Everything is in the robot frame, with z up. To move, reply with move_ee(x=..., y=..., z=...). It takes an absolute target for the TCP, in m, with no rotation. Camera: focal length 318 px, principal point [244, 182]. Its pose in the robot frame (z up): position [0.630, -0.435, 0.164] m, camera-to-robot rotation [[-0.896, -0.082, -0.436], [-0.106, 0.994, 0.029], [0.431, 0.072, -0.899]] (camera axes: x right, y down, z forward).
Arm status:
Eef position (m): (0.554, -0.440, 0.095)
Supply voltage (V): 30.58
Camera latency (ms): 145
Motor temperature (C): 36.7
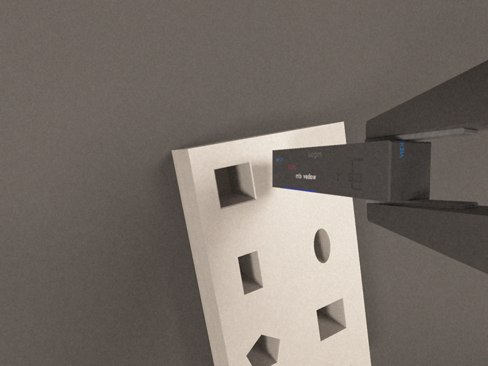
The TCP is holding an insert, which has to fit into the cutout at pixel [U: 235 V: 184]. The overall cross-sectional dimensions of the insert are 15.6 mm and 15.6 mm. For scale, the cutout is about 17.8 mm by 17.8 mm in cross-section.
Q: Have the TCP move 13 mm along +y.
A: move_ee(x=0.554, y=-0.427, z=0.095)
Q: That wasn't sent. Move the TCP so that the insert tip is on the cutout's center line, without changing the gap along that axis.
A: move_ee(x=0.570, y=-0.430, z=0.095)
